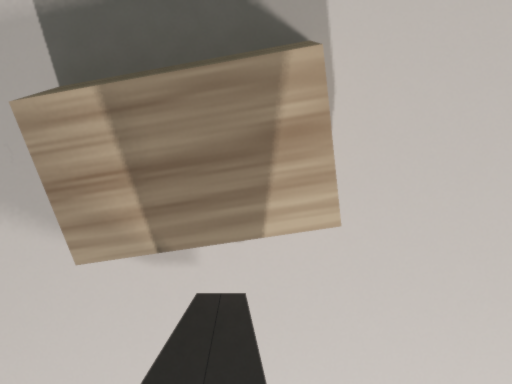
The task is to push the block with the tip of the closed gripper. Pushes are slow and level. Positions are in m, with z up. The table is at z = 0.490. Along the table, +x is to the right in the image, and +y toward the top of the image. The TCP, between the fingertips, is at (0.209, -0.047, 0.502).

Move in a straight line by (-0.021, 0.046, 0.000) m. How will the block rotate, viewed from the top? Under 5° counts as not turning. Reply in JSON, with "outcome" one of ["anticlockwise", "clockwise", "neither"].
{"outcome": "clockwise"}

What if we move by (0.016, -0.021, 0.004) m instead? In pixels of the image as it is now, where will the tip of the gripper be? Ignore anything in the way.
(285, 379)

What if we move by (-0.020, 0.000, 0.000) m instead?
(144, 303)

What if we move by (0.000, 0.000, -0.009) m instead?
(225, 282)
